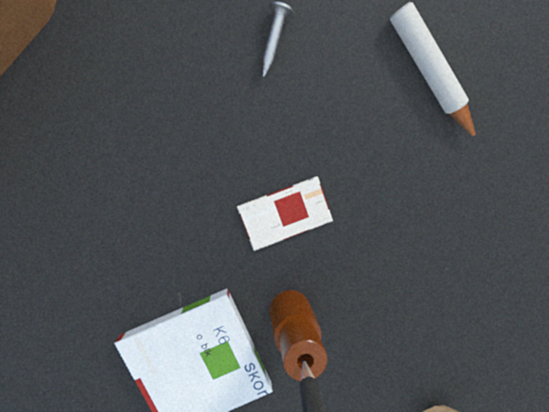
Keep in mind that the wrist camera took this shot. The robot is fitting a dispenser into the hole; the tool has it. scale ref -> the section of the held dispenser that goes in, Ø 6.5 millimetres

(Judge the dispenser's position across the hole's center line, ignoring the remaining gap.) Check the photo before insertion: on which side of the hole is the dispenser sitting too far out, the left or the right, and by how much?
The left, 0.7 mm
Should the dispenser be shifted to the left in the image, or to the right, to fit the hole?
It should be shifted to the right.
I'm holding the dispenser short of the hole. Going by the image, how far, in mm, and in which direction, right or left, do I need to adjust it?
0.7 mm, right
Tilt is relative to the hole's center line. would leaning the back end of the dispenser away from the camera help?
yes
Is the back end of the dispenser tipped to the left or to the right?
left
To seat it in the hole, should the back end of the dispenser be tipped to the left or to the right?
right
